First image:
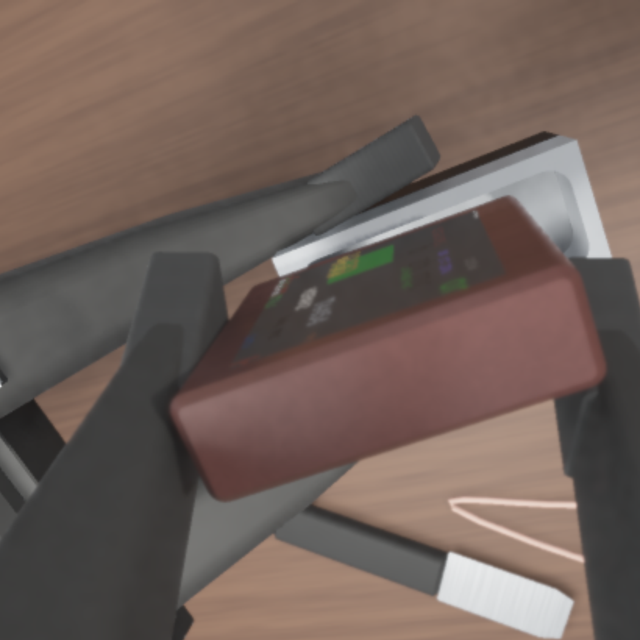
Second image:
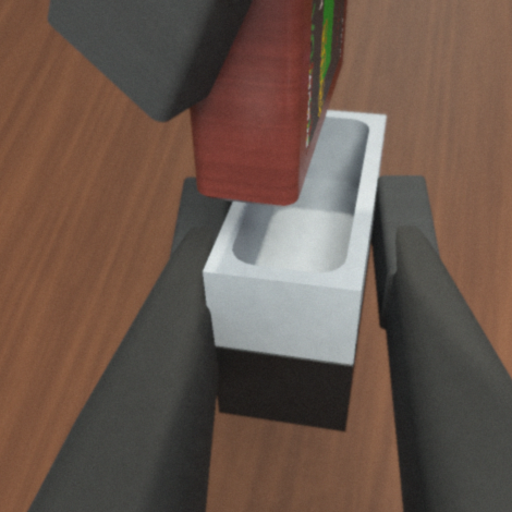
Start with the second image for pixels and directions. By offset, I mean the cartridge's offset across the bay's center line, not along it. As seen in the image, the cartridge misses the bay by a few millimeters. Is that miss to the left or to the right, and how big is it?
To the left, 5 mm

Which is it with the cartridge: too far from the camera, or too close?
Too close to the camera, 8 mm.

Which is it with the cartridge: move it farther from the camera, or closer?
Move it farther from the camera, 8 mm.

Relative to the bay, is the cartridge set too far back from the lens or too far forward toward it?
Too far forward toward the lens, 8 mm.

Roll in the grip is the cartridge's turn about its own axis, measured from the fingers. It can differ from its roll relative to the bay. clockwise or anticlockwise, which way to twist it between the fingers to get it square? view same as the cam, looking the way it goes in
clockwise
